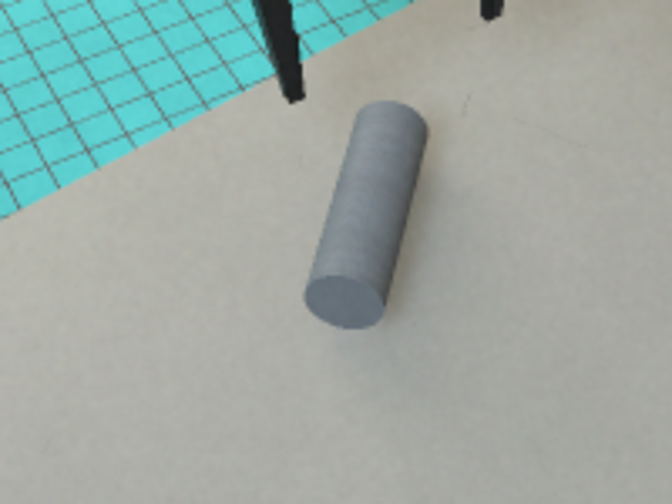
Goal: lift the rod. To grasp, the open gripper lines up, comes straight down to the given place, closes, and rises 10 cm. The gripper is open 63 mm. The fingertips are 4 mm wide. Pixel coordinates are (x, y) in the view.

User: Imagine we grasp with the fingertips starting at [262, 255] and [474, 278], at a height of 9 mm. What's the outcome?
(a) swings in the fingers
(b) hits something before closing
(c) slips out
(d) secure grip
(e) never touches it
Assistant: d
